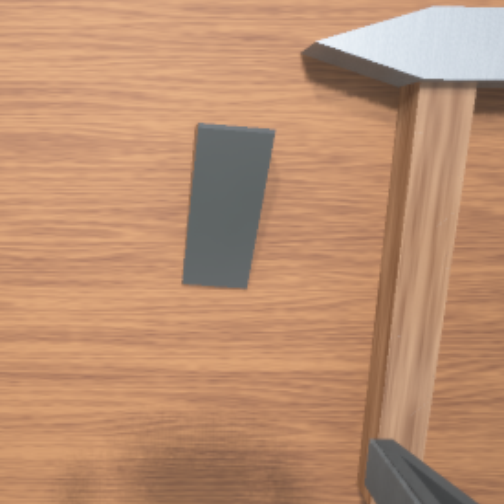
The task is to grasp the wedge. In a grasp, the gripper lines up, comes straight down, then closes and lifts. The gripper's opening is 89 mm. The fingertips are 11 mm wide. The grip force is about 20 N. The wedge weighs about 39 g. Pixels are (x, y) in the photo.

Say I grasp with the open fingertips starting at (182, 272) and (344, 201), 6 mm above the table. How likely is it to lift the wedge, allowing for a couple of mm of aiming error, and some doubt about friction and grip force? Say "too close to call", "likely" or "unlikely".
unlikely
